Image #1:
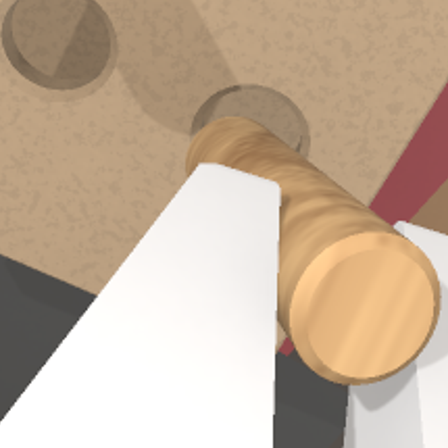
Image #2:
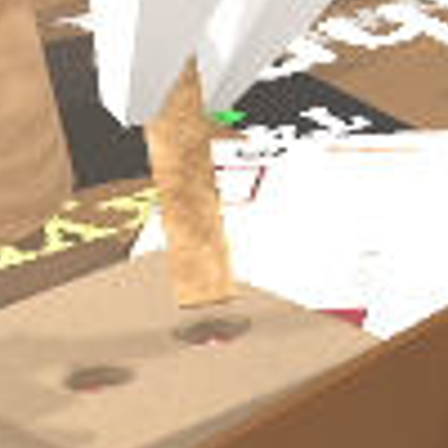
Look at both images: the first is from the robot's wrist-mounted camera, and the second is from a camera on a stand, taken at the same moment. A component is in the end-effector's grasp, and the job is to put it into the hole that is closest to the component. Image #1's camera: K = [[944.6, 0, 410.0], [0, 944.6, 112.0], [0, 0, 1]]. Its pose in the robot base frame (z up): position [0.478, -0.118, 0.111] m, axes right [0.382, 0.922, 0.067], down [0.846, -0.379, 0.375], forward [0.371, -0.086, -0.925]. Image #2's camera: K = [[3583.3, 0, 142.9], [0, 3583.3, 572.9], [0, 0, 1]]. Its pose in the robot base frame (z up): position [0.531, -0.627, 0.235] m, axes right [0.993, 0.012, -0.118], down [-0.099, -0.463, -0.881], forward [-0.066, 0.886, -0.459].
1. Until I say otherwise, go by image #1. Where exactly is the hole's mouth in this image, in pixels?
[250, 140]

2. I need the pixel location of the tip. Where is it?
[232, 161]

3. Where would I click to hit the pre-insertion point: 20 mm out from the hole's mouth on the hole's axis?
[228, 238]

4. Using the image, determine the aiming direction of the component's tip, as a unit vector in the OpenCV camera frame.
[-0.36, -0.16, 0.92]

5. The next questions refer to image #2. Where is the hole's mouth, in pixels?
[211, 327]

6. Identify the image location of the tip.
[207, 305]

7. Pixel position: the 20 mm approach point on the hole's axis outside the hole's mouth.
[196, 201]

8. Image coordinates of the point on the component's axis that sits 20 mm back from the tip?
[183, 170]

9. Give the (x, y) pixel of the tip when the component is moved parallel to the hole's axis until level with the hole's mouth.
[210, 331]

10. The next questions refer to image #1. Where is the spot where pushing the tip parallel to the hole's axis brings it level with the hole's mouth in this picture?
[236, 143]

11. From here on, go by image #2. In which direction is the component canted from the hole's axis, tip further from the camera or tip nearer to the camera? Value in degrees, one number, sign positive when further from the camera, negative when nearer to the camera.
-21

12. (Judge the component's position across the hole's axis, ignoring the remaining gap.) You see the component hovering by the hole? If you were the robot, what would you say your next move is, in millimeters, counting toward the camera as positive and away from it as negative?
-1.4 mm
